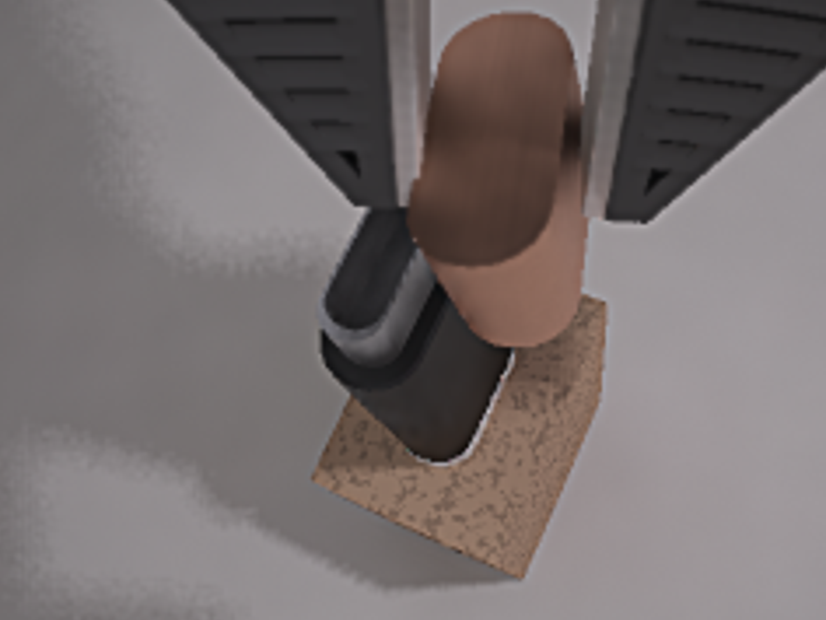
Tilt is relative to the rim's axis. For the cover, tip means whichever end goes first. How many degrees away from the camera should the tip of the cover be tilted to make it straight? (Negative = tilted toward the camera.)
4.6°
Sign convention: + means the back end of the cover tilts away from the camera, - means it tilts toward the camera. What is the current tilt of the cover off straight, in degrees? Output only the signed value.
+4.6
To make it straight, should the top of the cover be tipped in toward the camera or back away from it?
It should be tipped 4.6 degrees in toward the camera.
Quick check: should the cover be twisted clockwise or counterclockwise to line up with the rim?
clockwise
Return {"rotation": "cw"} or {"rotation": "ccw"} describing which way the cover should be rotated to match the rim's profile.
{"rotation": "cw"}
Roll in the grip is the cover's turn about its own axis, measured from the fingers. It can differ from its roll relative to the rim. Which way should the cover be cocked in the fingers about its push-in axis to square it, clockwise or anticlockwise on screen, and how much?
anticlockwise, 5.1°
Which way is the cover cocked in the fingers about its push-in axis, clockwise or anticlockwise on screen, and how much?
clockwise, 5.1°
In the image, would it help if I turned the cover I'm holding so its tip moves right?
No
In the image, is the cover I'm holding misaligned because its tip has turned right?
Yes
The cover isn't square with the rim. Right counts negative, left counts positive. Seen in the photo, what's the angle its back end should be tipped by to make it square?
-5.3°
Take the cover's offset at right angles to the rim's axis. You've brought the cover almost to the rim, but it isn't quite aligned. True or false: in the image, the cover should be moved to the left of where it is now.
True
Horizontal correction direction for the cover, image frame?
left
